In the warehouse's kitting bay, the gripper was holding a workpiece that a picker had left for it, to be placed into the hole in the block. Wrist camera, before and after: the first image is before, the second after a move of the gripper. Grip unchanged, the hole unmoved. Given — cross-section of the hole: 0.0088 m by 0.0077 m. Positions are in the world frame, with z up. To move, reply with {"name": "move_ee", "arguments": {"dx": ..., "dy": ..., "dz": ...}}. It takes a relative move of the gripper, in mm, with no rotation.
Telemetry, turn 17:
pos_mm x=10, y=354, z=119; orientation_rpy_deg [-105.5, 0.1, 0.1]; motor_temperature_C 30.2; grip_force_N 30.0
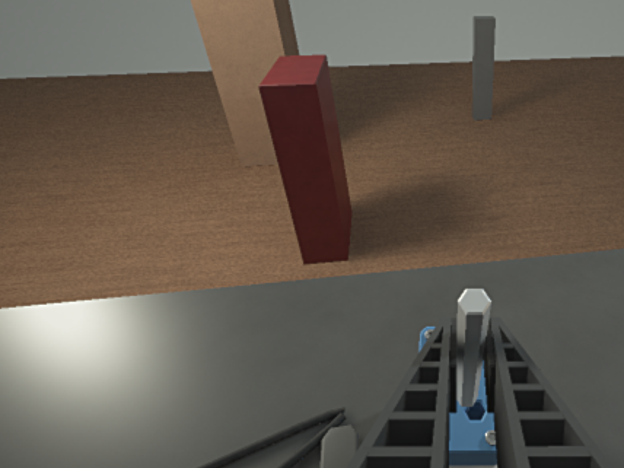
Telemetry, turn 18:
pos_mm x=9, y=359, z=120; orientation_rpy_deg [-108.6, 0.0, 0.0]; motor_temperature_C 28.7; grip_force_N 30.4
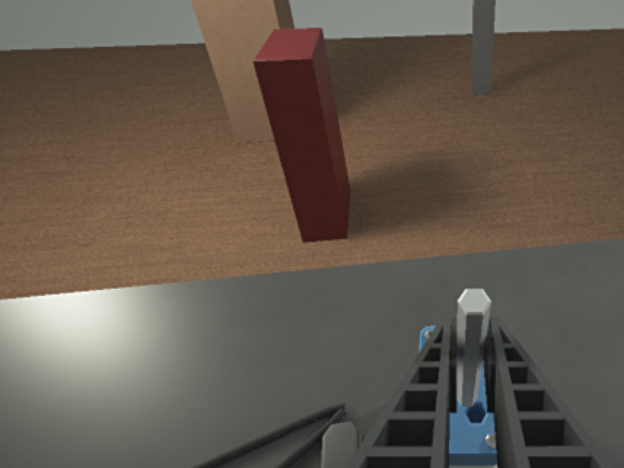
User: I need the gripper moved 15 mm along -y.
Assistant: {"name": "move_ee", "arguments": {"dx": 0, "dy": -15, "dz": 0}}
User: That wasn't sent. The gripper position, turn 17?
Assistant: x=10, y=354, z=119
